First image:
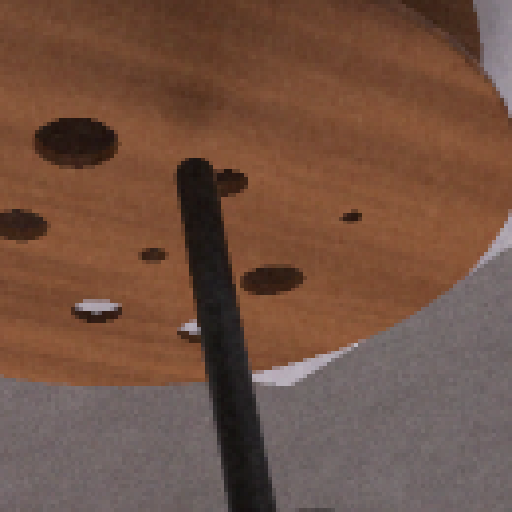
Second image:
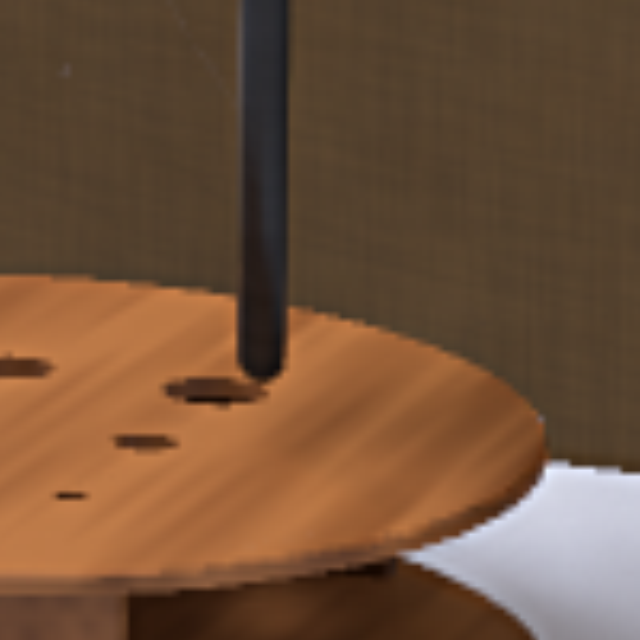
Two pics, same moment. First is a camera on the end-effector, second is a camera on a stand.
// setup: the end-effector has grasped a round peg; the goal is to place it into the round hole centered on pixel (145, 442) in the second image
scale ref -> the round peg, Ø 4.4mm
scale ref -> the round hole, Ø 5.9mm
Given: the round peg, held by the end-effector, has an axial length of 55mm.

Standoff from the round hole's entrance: 4.4 mm
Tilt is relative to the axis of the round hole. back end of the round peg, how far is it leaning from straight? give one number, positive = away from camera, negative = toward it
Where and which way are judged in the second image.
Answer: -4°
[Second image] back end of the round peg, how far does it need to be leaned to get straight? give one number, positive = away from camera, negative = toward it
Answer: +4°
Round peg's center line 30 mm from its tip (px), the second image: (265, 66)
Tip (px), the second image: (261, 381)
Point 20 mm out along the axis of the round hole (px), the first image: (238, 330)
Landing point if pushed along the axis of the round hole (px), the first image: (190, 129)
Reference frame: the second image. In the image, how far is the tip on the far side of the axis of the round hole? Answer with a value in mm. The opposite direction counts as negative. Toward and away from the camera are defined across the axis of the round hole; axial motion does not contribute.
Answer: +6.3
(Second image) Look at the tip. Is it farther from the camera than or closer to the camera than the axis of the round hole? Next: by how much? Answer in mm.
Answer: Farther, 6.3 mm
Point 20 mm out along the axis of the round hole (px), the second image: (143, 226)
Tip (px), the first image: (192, 160)
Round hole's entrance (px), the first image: (225, 183)
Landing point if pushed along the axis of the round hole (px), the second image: (261, 427)
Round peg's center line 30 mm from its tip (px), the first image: (236, 419)
